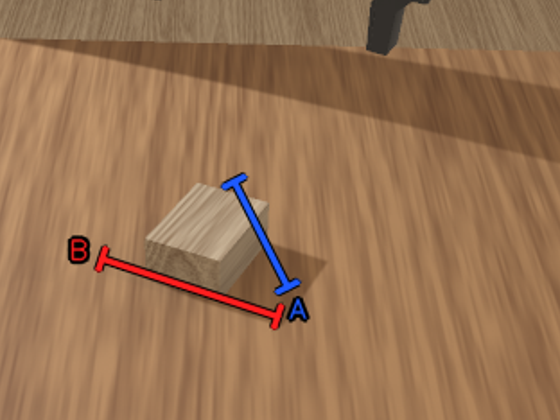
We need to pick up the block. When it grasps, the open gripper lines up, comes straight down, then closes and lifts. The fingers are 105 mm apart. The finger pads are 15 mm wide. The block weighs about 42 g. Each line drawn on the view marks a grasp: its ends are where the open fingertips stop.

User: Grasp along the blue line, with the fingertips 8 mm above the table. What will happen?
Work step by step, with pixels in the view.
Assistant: Open fingertips: (234, 181) and (287, 286)
Way in: clear.
The fingers overlap it by 18 mm from their tips.
They meet a corner or a slope.
That's too steep for friction to hold.
Answer: It slips out as the fingers close.
